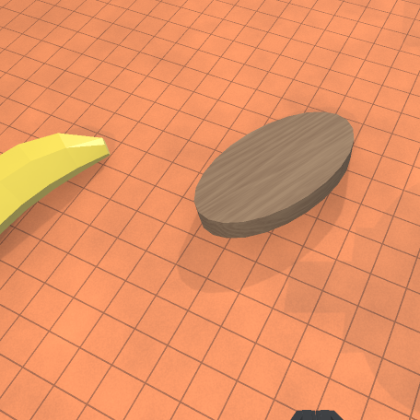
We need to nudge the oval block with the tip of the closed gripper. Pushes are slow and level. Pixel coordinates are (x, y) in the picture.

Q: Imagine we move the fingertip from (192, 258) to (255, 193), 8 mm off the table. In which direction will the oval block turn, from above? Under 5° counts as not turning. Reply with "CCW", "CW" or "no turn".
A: no turn
